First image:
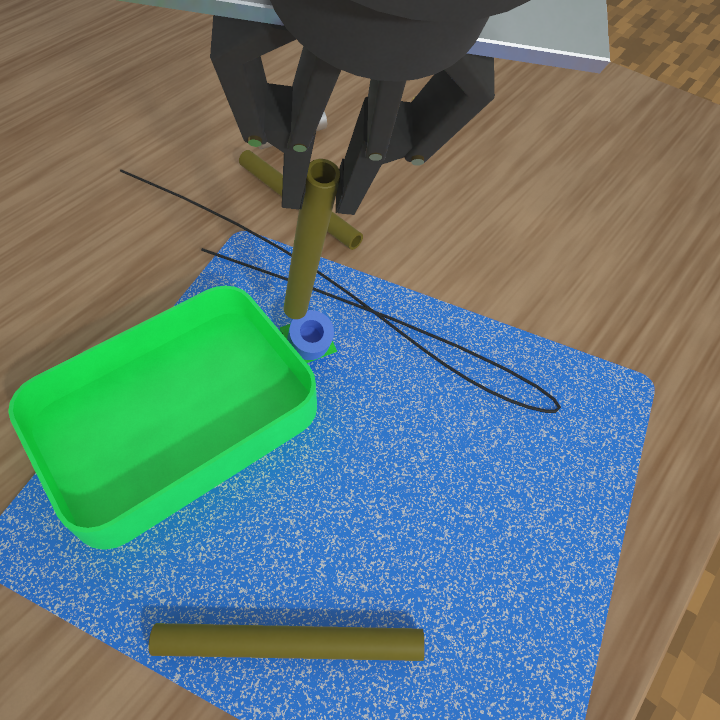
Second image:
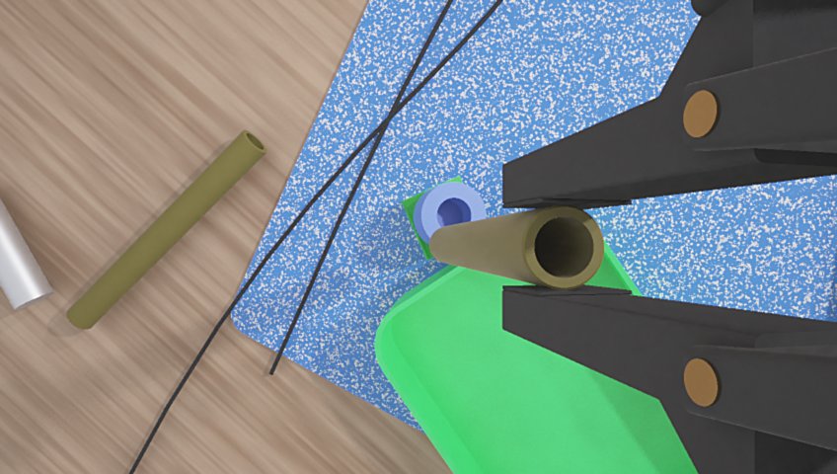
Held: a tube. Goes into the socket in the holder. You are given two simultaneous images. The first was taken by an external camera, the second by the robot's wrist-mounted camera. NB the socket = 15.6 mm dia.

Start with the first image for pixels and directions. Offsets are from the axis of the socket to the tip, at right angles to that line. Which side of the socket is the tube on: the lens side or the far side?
the far side

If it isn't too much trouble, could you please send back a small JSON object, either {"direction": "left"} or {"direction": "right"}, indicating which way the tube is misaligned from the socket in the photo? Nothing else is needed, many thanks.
{"direction": "left"}

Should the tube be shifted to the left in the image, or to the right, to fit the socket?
It should be shifted to the right.

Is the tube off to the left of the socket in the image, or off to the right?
It's off to the left.

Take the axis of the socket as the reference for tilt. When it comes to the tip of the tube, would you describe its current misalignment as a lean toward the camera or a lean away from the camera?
Toward

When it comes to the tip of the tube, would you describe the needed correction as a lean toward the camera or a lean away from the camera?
Away

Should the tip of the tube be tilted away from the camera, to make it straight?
Yes
